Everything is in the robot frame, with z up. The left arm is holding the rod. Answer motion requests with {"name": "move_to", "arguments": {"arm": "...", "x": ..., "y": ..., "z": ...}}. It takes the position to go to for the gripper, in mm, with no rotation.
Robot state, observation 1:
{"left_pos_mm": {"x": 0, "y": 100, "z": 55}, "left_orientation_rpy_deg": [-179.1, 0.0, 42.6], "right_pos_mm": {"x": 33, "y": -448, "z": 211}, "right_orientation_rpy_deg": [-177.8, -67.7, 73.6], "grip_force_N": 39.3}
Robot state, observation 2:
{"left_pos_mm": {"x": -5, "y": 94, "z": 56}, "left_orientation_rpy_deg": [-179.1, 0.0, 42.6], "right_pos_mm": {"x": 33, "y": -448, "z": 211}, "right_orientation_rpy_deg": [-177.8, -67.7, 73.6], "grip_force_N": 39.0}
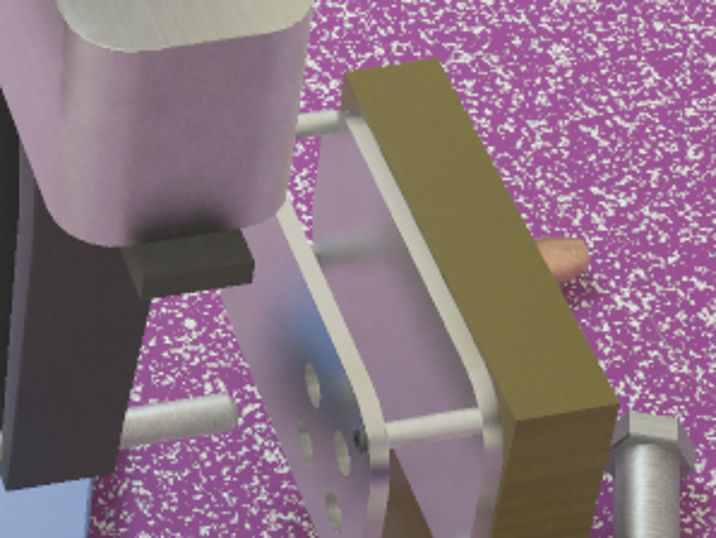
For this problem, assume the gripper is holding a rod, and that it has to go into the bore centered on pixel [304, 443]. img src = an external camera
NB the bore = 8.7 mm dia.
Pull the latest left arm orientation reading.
[-179.1, 0.0, 42.6]
